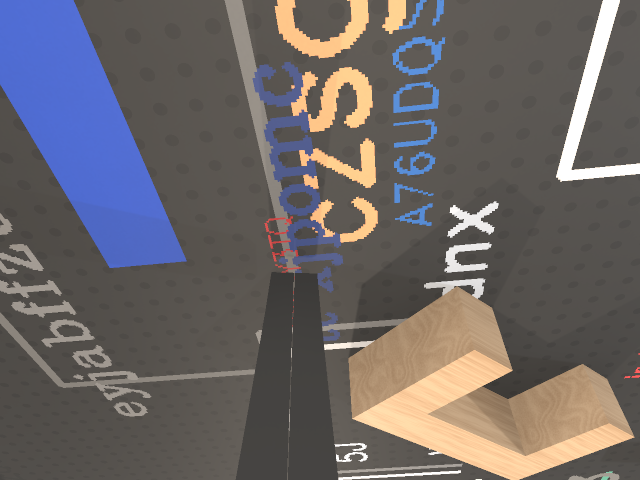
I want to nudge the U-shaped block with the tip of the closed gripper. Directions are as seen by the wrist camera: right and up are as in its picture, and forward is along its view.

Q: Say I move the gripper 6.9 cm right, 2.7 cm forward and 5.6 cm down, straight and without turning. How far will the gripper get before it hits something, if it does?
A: About 3.5 cm

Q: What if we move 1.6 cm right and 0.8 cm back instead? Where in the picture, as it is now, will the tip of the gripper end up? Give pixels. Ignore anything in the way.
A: [351, 291]
